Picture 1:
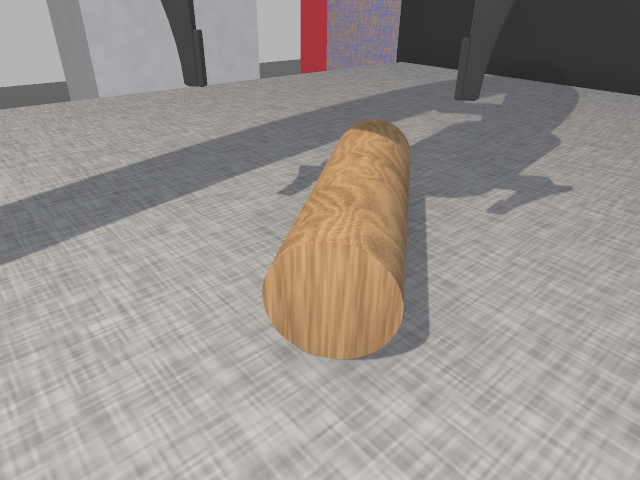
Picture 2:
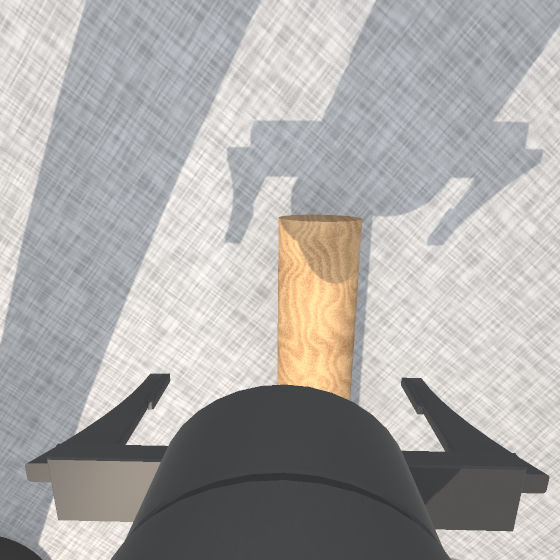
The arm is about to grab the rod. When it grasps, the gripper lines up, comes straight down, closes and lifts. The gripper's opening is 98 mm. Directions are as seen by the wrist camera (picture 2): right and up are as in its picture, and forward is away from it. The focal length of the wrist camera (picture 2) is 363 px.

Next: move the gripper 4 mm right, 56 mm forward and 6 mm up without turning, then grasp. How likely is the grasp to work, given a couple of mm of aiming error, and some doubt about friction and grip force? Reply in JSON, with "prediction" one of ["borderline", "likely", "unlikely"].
{"prediction": "likely"}
